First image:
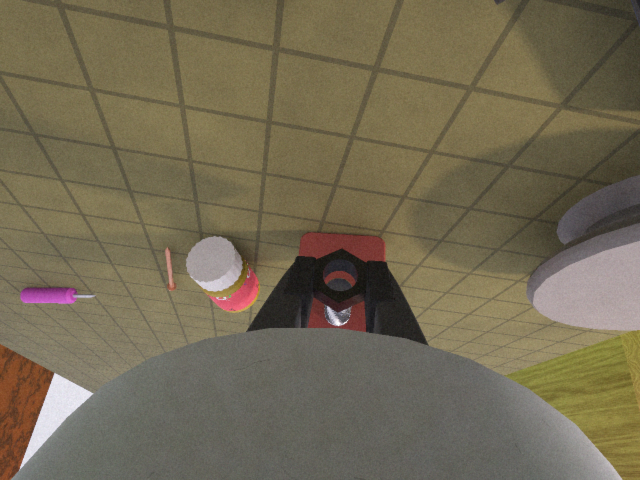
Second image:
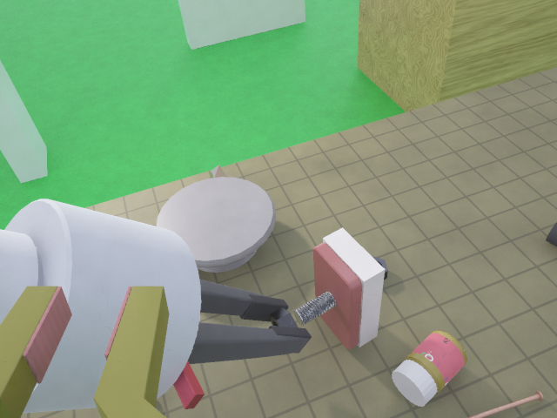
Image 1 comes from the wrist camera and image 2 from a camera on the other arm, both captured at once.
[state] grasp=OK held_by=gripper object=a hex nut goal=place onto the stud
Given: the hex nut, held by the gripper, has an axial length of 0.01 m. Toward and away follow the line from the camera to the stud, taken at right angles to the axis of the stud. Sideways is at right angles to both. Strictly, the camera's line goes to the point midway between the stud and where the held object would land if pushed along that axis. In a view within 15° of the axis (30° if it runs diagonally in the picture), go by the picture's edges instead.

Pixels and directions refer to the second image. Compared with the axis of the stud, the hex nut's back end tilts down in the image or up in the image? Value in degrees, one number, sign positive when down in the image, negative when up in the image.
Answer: 0
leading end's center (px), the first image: (339,285)
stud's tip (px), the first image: (338,290)
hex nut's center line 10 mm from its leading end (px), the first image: (340,275)
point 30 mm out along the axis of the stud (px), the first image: (341,256)
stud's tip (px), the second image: (298,318)
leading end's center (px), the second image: (291,321)
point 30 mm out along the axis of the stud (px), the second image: (258,341)
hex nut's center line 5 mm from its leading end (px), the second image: (284,325)
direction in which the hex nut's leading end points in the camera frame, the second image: [0.85, -0.42, 0.32]
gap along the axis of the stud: 5.4 mm
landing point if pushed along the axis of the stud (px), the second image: (297,317)
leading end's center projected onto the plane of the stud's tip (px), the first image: (339,291)
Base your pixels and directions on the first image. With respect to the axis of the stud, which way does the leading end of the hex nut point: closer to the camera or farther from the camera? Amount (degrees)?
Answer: 0°
